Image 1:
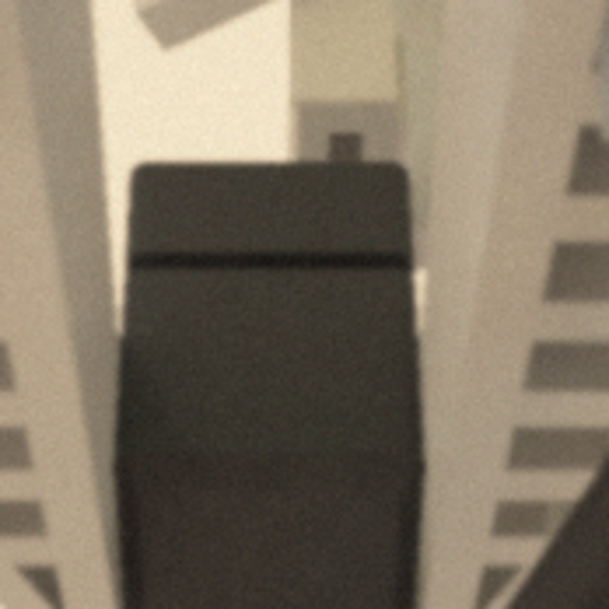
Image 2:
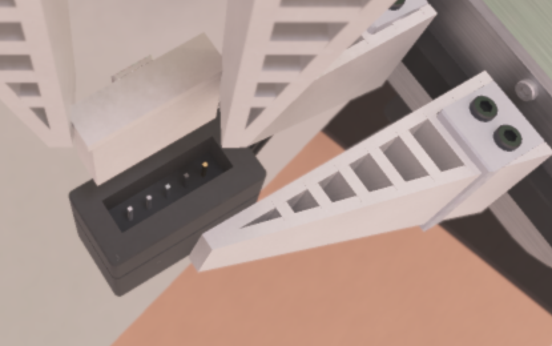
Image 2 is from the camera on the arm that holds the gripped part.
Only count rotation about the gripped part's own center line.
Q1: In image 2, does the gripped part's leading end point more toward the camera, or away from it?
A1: Away
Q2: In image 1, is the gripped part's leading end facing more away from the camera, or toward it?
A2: Toward
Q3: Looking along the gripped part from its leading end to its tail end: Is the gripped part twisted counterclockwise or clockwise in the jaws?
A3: Clockwise
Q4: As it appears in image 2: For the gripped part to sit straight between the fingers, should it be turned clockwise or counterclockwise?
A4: Clockwise
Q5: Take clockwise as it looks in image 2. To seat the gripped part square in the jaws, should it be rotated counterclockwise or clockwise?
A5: Clockwise
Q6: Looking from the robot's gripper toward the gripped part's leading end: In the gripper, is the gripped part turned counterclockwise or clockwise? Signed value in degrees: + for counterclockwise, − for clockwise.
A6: 32
